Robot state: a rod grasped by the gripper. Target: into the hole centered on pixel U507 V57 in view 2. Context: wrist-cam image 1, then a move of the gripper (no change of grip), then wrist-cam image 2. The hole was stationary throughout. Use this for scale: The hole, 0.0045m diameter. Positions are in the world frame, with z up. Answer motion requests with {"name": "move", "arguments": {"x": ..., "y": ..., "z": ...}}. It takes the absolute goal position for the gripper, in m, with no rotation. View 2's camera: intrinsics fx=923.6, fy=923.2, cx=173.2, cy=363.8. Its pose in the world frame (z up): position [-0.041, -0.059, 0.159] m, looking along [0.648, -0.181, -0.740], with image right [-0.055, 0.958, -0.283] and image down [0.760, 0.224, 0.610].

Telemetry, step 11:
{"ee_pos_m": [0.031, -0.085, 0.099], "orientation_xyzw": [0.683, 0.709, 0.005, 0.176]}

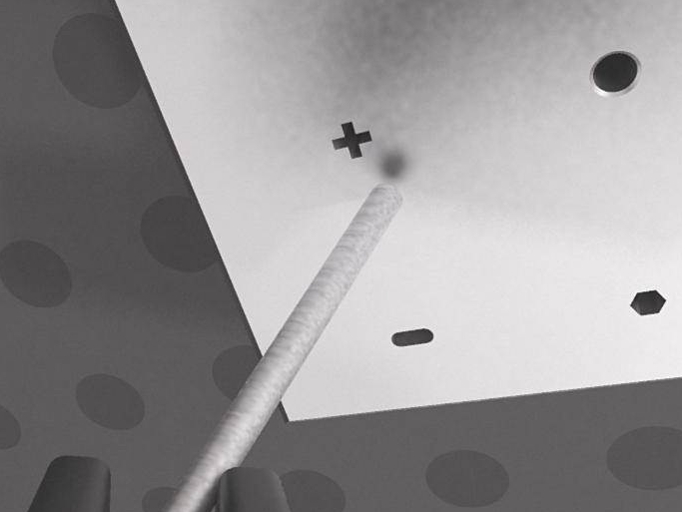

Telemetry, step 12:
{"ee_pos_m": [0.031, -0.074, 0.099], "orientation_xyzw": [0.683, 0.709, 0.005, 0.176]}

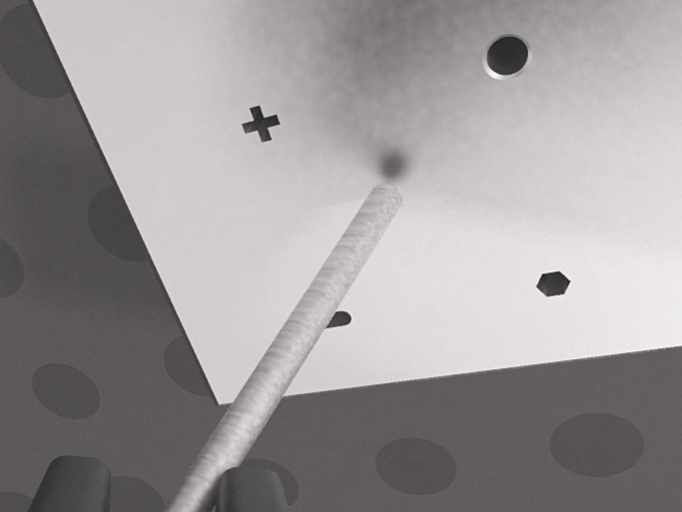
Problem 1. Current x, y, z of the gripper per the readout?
[0.031, -0.074, 0.099]
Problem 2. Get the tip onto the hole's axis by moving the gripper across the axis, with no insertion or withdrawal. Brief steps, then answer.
Now at [0.031, -0.074, 0.099]
Move by [-0.018, 0.009, 0.000]
x: 0.031 - 0.018 = 0.013
y: -0.074 + 0.009 = -0.065
z: 0.099 + 0.000 = 0.099
Answer: {"name": "move", "arguments": {"x": 0.013, "y": -0.065, "z": 0.099}}
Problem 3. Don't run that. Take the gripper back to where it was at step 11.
{"name": "move", "arguments": {"x": 0.031, "y": -0.085, "z": 0.099}}
